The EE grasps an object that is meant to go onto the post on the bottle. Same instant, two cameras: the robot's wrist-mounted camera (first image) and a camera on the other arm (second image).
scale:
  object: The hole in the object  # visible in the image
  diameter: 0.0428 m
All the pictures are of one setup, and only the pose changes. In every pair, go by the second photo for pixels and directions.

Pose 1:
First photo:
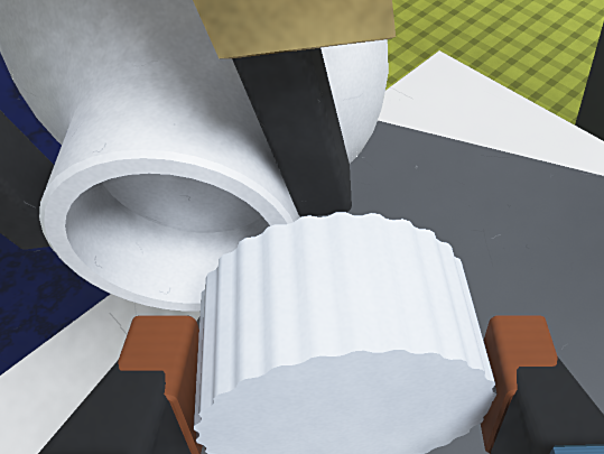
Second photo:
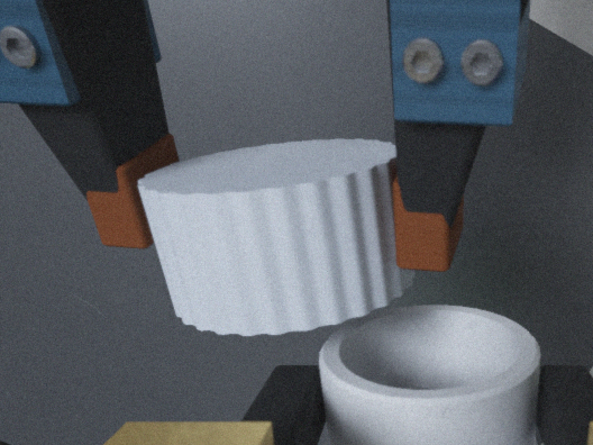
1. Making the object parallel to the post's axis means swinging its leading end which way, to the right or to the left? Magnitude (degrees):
left, 3.4 degrees
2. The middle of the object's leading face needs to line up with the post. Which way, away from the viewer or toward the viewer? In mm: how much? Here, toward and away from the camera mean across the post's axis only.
toward, 14.0 mm
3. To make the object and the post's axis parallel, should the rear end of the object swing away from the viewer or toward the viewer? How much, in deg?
toward, 0.9 degrees
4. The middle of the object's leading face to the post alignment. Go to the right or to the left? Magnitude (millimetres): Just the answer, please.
right, 24.8 mm
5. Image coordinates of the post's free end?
(429, 345)
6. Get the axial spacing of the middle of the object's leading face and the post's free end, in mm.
8.5 mm

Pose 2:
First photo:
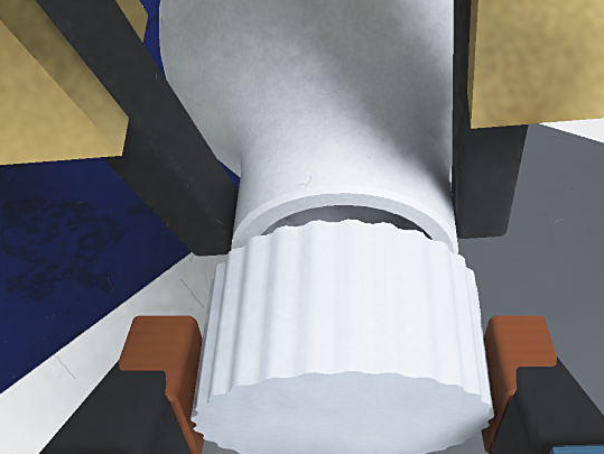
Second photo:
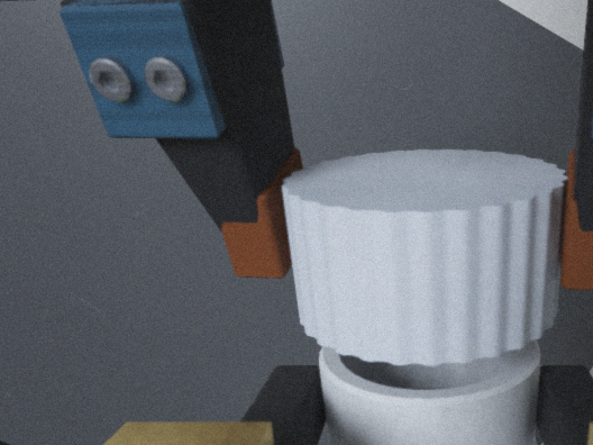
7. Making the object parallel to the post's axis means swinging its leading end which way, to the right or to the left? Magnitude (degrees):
0.0 degrees
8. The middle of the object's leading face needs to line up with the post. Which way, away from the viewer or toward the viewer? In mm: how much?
0.0 mm
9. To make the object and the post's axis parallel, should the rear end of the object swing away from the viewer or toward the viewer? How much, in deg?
0.0 degrees
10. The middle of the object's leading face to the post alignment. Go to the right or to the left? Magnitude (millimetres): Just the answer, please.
0.0 mm
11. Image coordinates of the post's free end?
(429, 345)
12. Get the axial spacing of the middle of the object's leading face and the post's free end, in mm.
7.9 mm

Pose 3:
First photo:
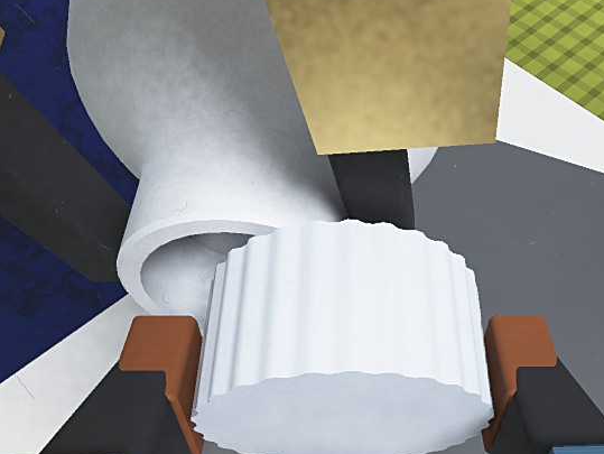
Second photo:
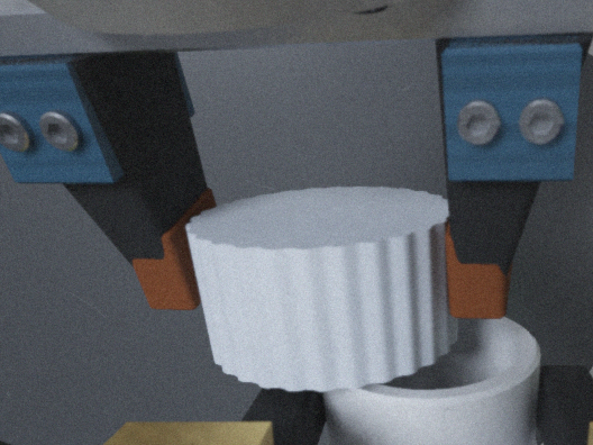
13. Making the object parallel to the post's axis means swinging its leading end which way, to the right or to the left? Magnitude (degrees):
left, 0.6 degrees
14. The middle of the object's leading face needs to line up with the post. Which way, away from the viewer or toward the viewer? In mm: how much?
toward, 4.9 mm
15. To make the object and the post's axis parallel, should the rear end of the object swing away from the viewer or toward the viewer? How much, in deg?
toward, 2.0 degrees
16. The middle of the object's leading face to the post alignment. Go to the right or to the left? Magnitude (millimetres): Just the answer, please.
right, 17.6 mm
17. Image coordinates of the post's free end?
(429, 345)
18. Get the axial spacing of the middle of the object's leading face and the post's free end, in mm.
1.0 mm
